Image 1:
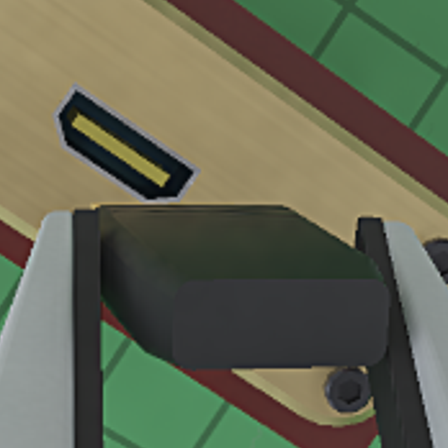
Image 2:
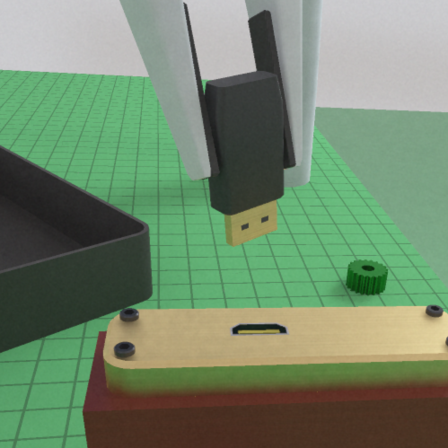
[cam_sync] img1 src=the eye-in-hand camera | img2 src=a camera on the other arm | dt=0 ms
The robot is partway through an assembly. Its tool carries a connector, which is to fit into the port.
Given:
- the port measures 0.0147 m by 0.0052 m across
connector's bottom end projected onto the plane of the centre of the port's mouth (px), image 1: (138, 182)
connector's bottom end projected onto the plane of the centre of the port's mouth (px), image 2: (246, 326)
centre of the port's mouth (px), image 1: (121, 151)

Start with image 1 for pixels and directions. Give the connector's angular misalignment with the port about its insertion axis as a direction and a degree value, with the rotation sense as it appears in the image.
anticlockwise 33 deg
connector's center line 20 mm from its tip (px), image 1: (223, 274)
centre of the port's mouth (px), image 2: (259, 329)
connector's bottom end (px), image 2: (250, 235)

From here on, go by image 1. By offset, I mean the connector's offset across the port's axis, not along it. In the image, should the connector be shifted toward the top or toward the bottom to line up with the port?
Toward the top
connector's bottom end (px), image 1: (168, 228)
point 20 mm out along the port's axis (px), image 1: (141, 182)
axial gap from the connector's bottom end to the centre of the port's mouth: 26.5 mm
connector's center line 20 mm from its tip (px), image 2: (246, 157)

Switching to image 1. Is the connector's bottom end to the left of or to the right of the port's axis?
right

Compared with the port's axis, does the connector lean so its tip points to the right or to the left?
left
